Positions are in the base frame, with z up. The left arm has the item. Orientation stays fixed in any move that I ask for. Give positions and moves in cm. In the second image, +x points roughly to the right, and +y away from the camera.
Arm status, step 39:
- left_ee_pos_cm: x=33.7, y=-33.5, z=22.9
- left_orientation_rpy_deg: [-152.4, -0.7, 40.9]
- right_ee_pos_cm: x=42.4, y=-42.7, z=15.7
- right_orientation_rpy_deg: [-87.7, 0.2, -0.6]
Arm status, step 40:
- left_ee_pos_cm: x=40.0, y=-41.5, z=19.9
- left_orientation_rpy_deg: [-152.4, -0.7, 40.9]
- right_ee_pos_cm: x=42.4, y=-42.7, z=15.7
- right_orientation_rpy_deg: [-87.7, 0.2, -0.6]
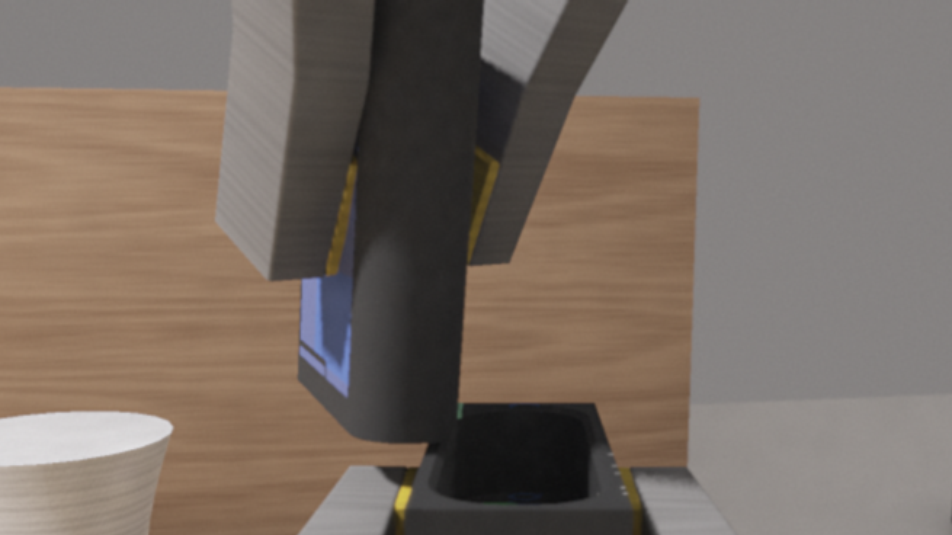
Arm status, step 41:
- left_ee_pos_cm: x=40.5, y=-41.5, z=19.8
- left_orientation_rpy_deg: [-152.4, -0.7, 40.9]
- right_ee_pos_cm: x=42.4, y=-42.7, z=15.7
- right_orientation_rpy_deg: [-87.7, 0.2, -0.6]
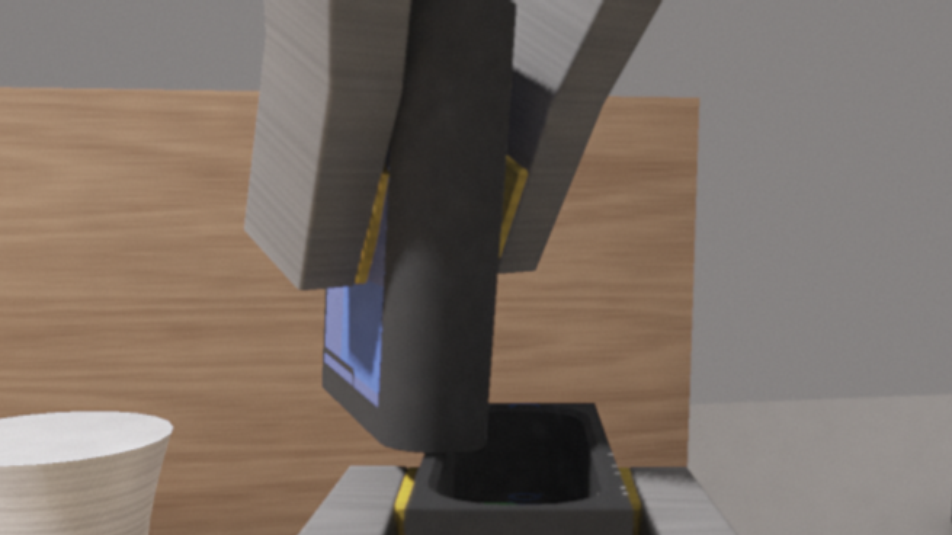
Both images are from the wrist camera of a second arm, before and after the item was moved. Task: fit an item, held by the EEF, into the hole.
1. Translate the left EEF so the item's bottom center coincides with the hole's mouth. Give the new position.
x=42.5, y=-43.3, z=19.7
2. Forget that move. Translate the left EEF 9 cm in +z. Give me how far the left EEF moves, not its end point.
x=0.0, y=0.0, z=9.0
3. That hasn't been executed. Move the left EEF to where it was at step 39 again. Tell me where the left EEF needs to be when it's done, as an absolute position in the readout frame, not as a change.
x=33.7, y=-33.5, z=22.9
